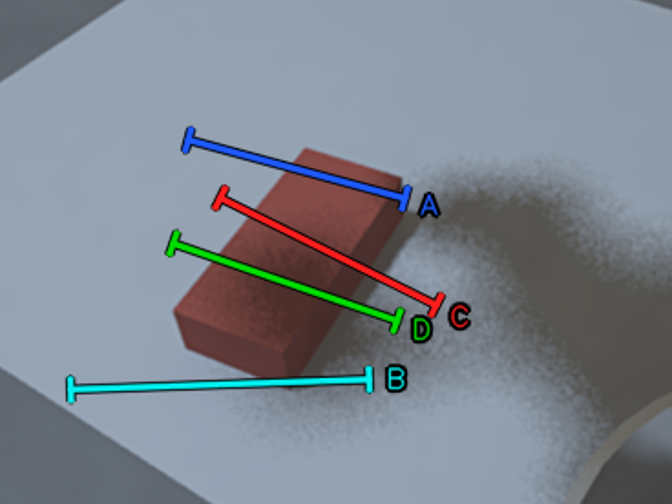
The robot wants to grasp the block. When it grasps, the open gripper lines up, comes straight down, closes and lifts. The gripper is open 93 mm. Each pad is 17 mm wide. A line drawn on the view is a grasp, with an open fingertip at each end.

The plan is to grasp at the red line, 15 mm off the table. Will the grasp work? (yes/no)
yes
